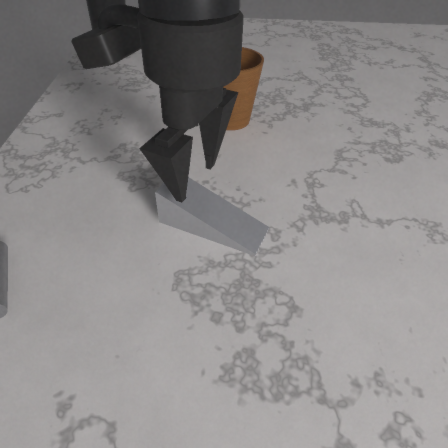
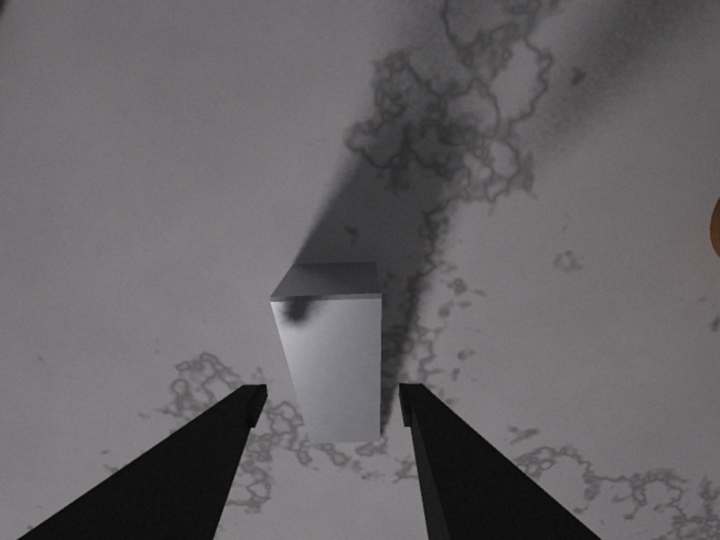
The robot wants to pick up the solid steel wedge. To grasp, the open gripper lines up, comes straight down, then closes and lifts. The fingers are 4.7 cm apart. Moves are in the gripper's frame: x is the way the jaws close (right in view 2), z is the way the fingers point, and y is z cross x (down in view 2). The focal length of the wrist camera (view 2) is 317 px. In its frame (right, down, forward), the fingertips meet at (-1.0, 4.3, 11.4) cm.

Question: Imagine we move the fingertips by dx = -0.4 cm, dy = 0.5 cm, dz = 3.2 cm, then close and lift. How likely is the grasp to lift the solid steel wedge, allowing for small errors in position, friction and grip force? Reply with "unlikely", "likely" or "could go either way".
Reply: could go either way

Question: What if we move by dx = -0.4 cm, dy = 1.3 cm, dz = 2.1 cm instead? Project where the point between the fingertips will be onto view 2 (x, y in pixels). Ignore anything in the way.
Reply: (327, 381)

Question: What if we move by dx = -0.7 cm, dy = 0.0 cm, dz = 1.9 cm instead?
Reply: (319, 358)

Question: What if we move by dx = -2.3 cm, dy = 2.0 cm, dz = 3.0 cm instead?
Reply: (289, 382)

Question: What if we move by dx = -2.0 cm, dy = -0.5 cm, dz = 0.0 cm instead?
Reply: (277, 378)

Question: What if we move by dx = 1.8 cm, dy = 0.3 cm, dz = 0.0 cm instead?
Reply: (382, 396)

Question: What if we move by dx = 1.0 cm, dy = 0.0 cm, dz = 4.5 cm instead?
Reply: (360, 328)

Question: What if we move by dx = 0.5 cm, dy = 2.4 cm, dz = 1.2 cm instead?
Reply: (348, 419)
